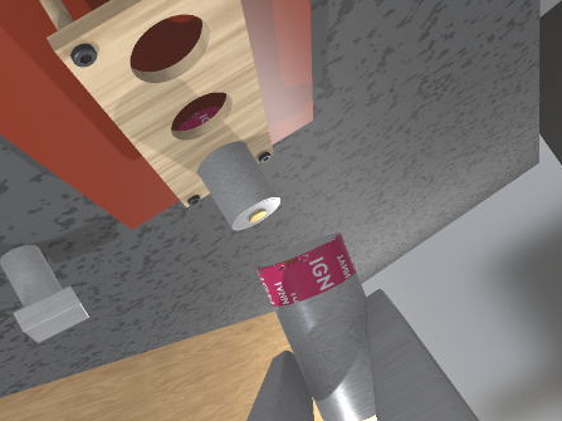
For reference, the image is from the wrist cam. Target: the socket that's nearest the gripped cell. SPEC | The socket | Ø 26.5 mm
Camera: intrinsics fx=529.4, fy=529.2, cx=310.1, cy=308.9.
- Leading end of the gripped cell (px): (298, 249)
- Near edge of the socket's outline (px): (154, 24)
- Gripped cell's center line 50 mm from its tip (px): (361, 402)
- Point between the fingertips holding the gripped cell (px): (336, 336)
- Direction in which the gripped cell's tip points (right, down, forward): [-0.38, -0.90, -0.21]
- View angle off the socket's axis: 55°
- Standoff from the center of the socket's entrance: 73 mm
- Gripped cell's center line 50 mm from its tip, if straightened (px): (394, 401)
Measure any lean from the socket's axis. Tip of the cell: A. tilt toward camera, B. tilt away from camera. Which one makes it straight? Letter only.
B
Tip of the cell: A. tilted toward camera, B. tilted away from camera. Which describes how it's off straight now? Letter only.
A
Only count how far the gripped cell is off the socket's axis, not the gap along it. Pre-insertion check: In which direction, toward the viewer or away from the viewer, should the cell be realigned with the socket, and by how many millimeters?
Away from the viewer, 2 mm
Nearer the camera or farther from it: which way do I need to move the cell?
Farther from it.
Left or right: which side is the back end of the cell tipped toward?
Left
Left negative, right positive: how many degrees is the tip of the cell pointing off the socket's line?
10°
